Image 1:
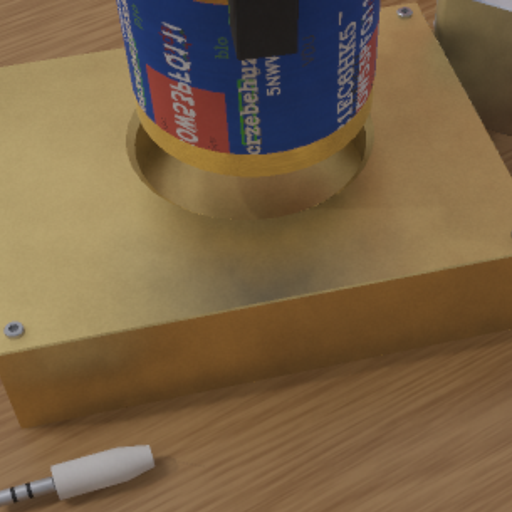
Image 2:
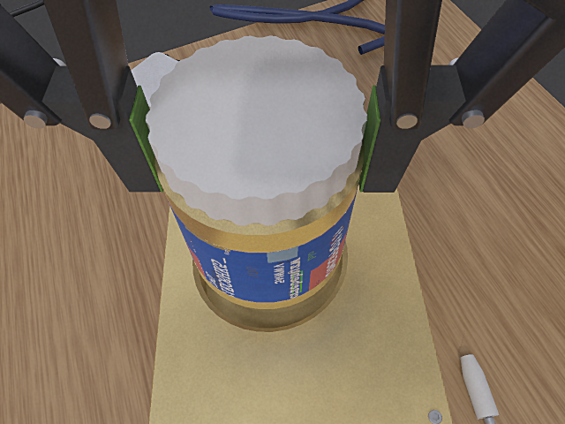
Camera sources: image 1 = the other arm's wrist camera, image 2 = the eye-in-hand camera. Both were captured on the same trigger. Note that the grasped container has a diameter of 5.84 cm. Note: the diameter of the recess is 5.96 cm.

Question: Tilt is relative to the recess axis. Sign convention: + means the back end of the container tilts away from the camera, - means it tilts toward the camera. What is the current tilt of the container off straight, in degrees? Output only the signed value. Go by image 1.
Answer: -4
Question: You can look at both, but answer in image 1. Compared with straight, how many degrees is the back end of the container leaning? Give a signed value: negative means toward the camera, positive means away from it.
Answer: -4°
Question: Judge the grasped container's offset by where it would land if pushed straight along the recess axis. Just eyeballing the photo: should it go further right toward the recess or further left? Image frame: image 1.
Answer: It should go further left.
